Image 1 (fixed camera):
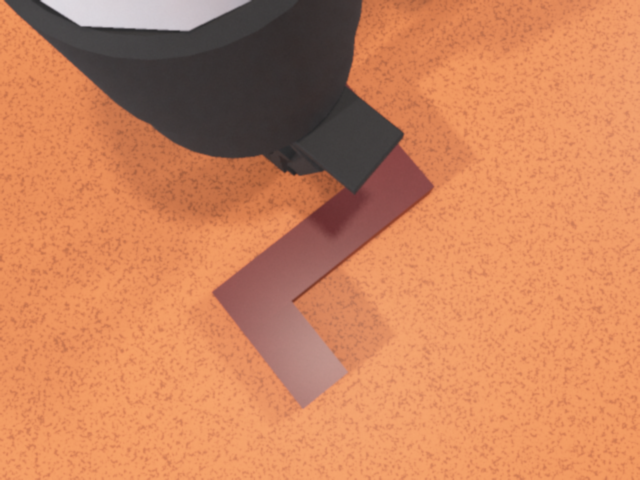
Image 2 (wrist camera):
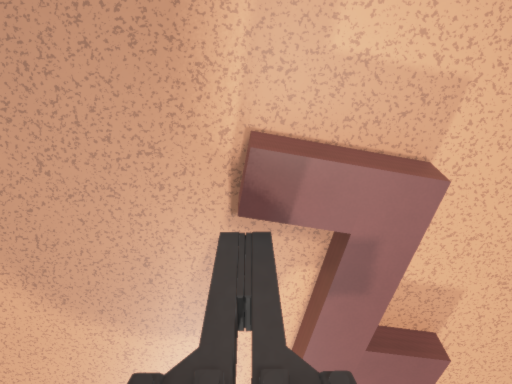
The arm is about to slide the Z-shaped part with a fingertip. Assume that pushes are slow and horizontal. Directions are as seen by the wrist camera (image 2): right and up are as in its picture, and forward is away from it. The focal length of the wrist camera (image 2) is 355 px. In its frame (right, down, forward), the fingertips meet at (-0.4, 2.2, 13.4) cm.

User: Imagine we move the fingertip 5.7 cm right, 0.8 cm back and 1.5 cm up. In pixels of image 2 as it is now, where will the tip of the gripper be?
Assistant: (404, 211)

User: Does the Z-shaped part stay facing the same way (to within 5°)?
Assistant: No.
